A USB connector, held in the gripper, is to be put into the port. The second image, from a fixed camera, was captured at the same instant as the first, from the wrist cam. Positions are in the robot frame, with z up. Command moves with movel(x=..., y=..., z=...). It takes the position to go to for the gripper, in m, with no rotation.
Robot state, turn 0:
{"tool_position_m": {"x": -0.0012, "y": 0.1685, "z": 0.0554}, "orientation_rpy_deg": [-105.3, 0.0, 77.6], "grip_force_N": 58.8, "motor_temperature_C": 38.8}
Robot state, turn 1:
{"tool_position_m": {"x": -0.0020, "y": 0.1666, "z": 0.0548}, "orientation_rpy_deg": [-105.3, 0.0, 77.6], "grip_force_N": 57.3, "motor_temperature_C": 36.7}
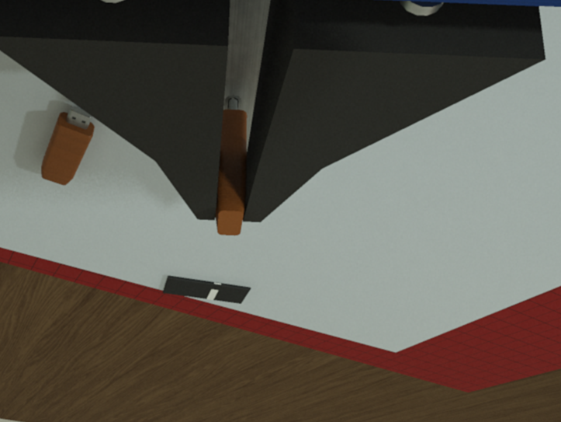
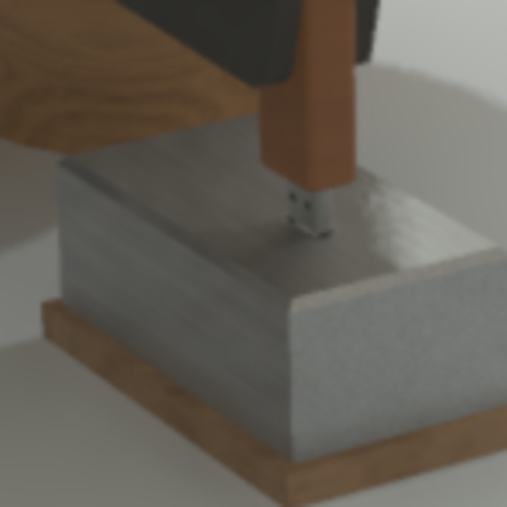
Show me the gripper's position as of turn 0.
{"x": -0.0012, "y": 0.1685, "z": 0.0554}

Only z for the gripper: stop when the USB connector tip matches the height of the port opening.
movel(x=-0.0020, y=0.1666, z=0.0546)
